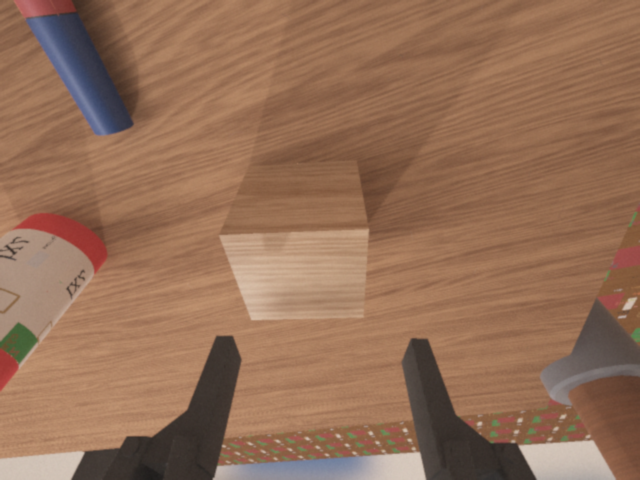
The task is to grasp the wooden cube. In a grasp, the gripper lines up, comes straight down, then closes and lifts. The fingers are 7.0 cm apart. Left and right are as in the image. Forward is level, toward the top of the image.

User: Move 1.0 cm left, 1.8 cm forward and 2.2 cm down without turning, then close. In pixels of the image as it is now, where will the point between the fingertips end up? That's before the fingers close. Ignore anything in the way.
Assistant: [299, 280]

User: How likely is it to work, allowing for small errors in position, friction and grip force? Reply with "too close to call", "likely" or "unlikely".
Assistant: too close to call
